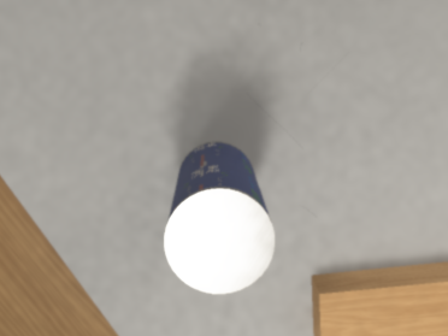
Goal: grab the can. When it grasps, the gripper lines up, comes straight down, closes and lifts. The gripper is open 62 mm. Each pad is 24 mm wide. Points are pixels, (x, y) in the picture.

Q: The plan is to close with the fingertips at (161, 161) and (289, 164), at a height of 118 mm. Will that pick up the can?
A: No
